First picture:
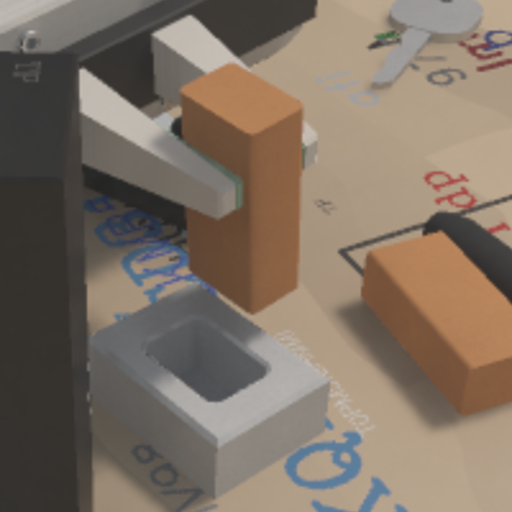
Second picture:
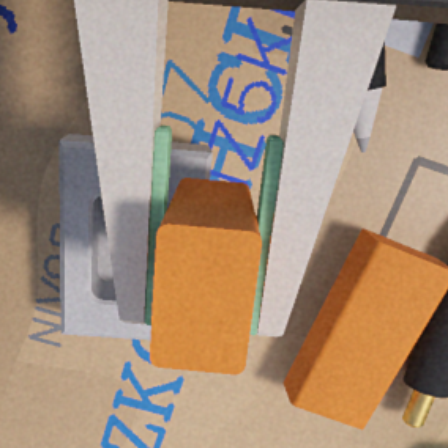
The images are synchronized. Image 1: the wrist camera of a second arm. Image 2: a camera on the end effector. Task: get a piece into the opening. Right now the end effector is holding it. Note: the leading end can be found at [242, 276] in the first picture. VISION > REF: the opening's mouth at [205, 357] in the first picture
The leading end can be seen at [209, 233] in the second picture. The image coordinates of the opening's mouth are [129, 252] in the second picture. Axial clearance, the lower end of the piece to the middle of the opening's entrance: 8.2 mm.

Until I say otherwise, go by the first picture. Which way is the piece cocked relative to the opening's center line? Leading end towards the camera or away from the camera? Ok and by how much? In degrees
Away, 3°
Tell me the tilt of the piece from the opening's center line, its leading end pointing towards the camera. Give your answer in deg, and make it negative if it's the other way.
-3
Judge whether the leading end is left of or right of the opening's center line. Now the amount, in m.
Right, 0.007 m
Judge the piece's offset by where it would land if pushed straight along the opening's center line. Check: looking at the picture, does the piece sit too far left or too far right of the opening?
Too far right
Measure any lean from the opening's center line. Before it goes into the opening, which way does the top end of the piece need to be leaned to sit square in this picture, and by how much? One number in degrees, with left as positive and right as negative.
-3°
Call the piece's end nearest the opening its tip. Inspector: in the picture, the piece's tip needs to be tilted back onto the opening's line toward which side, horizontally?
Left
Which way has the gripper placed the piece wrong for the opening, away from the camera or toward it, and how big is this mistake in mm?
Away from the camera, 16 mm.
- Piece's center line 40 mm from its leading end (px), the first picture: [241, 108]
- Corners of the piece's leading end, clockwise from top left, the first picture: [185, 268], [234, 239], [301, 285], [252, 316]
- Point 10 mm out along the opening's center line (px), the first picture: [207, 318]
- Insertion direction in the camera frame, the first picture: [-0.02, 0.70, 0.71]
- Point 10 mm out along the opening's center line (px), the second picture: [126, 265]
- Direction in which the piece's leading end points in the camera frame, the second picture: [0.06, -0.44, 0.90]
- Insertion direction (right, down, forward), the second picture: [-0.01, -0.45, 0.90]
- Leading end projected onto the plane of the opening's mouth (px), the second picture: [207, 224]
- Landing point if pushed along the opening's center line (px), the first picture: [240, 308]
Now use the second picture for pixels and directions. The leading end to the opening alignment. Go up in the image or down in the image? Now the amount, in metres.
Down, 0.006 m
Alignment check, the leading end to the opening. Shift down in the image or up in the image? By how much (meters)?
Down, 0.006 m
